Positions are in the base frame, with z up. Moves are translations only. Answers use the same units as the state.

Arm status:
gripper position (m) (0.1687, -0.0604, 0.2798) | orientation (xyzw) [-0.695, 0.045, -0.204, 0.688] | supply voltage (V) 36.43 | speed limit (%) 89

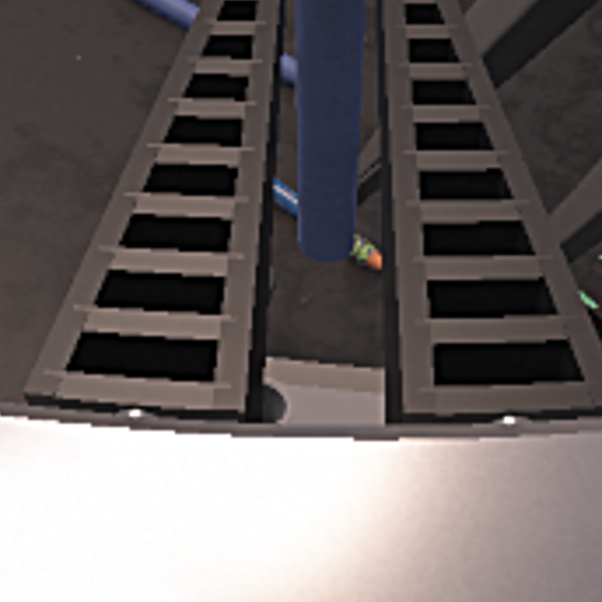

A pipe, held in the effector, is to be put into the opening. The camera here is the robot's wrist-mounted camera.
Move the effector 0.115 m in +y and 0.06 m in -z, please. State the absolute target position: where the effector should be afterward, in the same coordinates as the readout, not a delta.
(0.1687, 0.0546, 0.2198)
